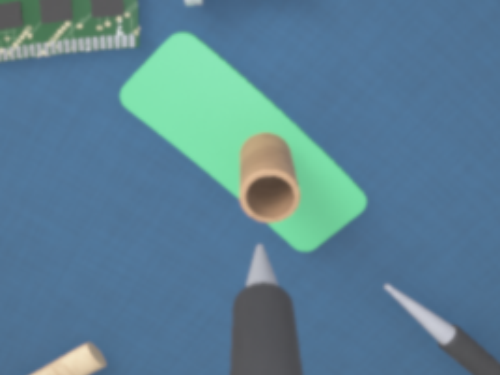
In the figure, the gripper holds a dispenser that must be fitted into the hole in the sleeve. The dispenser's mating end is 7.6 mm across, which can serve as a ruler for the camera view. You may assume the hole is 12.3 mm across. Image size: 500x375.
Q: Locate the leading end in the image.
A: (259, 247)

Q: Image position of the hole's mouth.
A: (270, 197)

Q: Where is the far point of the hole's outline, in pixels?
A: (271, 218)

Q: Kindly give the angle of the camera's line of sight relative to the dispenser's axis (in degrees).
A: 20 degrees

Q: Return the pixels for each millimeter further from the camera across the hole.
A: 3.5

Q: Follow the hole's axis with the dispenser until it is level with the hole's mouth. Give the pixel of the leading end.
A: (257, 198)

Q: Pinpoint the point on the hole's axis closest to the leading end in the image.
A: (275, 246)

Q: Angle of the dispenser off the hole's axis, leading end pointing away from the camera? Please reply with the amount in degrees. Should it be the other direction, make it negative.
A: 7

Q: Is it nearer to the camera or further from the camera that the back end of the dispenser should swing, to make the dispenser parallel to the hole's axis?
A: Further

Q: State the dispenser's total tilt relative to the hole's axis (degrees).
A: 7 degrees
